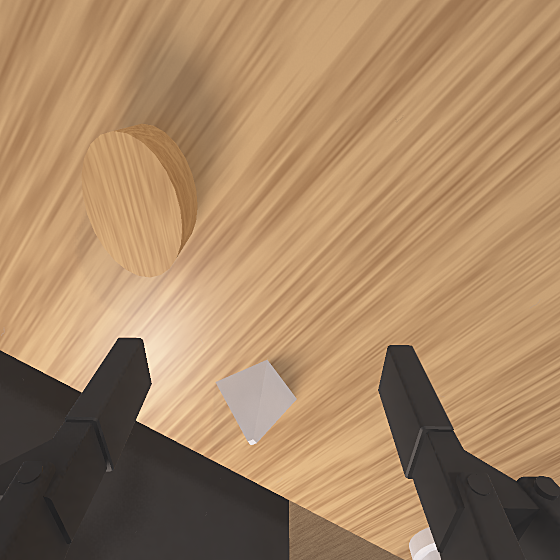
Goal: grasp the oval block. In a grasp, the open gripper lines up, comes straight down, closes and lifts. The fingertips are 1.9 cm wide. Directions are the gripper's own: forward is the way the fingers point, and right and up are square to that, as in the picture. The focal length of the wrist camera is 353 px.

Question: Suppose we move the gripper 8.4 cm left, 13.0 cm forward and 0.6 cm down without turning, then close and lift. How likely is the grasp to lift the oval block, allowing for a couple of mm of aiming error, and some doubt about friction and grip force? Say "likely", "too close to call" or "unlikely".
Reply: likely

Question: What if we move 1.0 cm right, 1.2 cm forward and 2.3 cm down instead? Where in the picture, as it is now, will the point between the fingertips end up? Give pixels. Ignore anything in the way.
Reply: [289, 388]

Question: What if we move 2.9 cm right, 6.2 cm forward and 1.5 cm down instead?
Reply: [324, 306]

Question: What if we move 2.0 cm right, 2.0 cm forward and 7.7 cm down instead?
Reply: [304, 454]

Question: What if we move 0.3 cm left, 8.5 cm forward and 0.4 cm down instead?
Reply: [266, 267]
